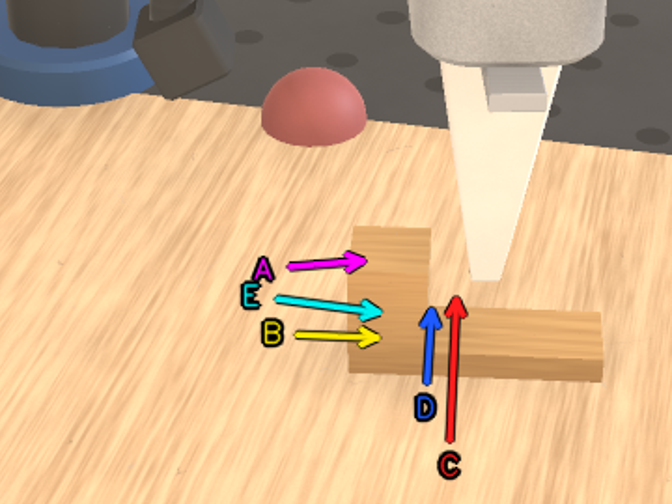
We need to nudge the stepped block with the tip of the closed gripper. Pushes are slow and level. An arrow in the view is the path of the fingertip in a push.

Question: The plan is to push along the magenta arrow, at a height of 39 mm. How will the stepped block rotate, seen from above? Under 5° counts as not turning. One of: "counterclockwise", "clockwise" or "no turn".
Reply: no turn
